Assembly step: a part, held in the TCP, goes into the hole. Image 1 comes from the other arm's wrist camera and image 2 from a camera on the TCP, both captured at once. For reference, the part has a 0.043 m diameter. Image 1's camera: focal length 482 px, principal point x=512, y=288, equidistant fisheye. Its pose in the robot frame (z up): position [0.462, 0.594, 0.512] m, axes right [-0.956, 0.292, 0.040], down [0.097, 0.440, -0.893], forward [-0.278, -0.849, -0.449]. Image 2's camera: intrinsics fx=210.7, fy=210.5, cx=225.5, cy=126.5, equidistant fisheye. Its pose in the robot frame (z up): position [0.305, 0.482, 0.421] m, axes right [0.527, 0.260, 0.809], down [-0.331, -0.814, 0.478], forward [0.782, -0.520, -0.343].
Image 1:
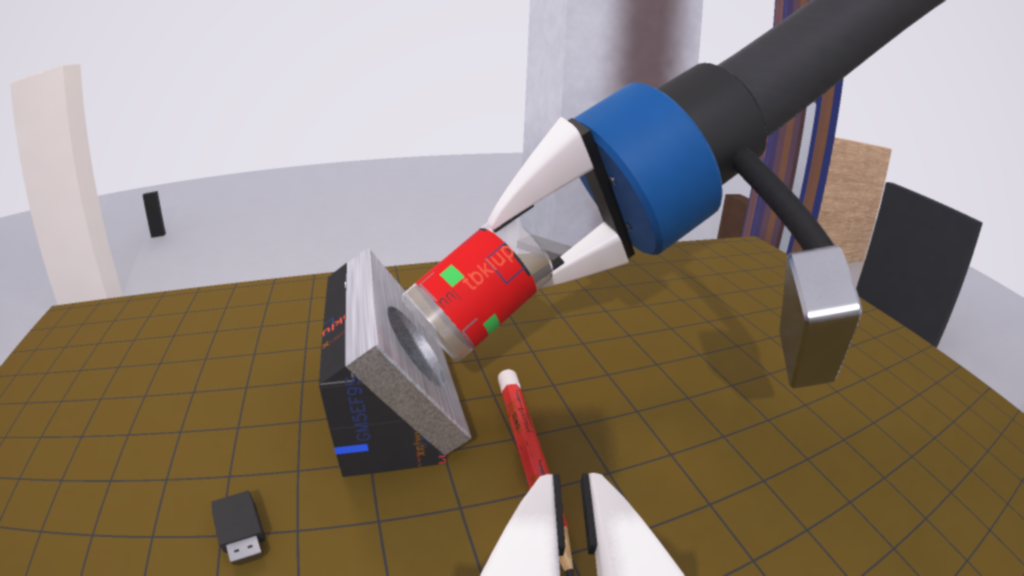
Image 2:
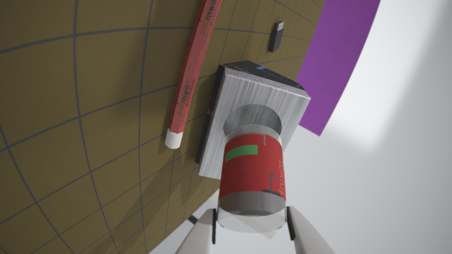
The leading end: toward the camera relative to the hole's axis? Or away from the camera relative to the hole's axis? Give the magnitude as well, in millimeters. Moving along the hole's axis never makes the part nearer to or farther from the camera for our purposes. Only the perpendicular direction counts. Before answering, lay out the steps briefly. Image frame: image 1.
Image 1: leading end at x=428, y=330, hole at x=417, y=346
Image 2: leading end at x=253, y=141, hole at x=252, y=130
Let g be the gap along the axis, d the offset away from image 1's camera, and s the offset downward in image 1
s ≈ -3.4 mm
In image 1 it looks 8.9 mm out along the axis: 0.97 g + 0.24 d = 8.9
In image 2 it looks -1.1 mm across the axis (right is positive): -0.85 d - 0.52 s = -1.1
Solving: g = 8.3 mm, d = 3.4 mm
=> Away, 3.4 mm

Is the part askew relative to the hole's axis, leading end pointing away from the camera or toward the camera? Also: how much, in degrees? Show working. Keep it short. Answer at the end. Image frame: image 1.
If it were straight, the part would be seen about 78° from end-on
It's seen about 92° from end-on
Its tail end leans 92 - 78 = 14° away from the camera, so its leading end points toward the camera
=> Toward, 14°

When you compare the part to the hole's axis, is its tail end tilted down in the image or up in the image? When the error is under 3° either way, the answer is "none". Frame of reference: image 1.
Up

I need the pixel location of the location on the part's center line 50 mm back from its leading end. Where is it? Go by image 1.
x=503, y=264

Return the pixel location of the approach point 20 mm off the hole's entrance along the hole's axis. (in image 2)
x=255, y=146

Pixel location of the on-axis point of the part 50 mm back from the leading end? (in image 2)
x=252, y=202

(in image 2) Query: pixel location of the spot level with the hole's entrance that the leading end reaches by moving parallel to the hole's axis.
x=252, y=135

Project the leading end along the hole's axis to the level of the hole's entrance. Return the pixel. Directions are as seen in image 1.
x=414, y=339
